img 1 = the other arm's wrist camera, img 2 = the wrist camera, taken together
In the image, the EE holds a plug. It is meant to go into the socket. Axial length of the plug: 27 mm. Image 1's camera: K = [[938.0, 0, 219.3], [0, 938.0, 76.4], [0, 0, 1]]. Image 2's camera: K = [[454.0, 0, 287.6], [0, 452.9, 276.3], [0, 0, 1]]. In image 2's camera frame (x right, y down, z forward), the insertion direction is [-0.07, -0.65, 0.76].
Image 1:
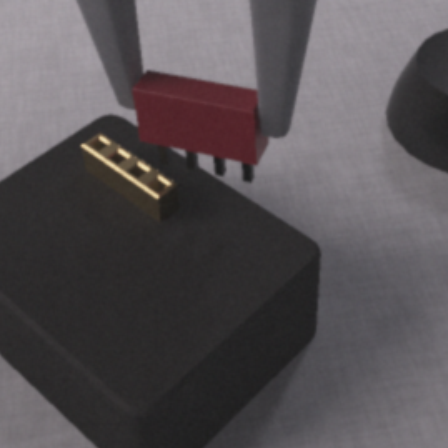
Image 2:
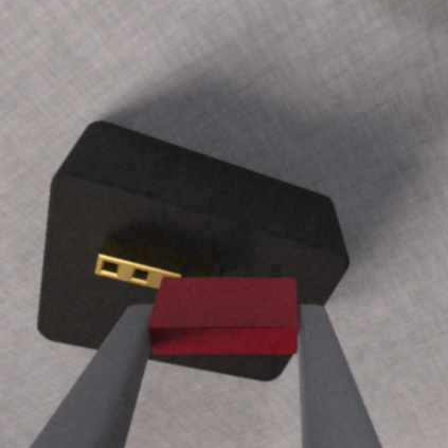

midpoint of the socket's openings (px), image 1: (128, 163)
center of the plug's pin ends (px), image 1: (206, 170)
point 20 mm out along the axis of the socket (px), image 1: (121, 107)
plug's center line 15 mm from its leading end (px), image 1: (202, 126)
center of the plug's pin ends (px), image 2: (233, 267)
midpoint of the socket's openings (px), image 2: (155, 279)
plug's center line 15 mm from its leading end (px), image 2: (228, 305)
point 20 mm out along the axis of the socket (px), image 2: (143, 333)
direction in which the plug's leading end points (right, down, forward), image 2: [-0.02, -0.63, 0.77]
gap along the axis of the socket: 0.9 mm
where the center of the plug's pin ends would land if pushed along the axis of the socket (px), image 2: (233, 265)
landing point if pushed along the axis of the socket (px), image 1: (206, 172)

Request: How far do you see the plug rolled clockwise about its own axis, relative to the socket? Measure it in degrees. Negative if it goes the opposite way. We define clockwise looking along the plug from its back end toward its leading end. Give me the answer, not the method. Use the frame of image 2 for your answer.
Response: -22

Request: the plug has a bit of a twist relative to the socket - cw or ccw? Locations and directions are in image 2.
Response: ccw

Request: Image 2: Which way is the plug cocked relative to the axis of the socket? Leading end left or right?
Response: right

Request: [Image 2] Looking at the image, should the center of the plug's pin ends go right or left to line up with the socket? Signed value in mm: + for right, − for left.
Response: -20.2

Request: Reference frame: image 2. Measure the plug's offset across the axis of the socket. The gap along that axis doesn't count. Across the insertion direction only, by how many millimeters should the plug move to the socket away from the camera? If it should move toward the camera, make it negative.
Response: +8.5 mm
